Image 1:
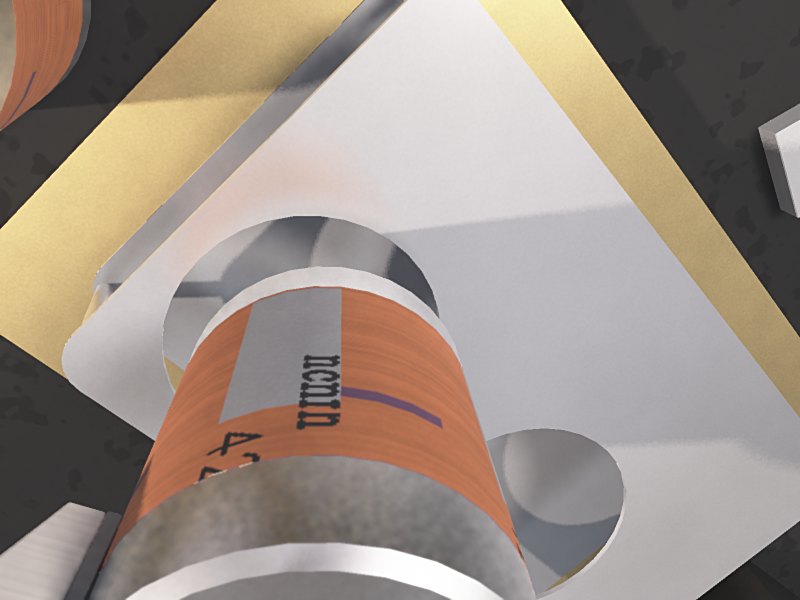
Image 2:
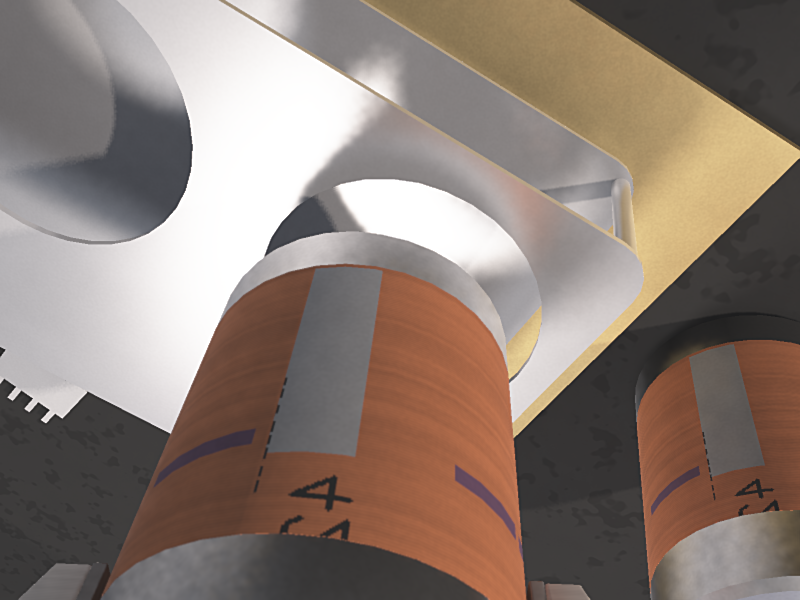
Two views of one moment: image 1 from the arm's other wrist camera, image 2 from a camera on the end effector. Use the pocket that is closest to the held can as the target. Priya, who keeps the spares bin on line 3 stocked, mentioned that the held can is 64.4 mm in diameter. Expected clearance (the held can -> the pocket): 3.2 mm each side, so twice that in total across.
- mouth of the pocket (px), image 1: (306, 347)
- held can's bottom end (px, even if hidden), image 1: (327, 391)
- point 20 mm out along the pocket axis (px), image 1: (313, 388)
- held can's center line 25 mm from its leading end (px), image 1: (325, 451)
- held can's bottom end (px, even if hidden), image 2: (363, 347)
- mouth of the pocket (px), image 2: (396, 309)
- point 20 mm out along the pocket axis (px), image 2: (379, 361)
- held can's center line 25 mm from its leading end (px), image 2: (350, 428)
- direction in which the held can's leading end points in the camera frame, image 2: [0.06, -0.59, 0.80]
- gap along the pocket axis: 18 mm
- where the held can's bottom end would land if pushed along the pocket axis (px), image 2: (380, 303)
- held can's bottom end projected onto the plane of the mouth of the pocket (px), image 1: (320, 355)
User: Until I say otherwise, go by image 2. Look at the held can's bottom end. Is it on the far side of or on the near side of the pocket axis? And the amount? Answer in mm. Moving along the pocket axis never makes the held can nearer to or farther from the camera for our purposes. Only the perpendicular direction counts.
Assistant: 0 mm
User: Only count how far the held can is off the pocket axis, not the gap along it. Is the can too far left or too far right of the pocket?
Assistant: left
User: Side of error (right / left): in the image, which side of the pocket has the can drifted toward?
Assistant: Left
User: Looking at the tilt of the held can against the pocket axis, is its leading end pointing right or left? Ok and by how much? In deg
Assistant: left, 8°
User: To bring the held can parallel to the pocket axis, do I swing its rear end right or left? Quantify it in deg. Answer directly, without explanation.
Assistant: left, 8°
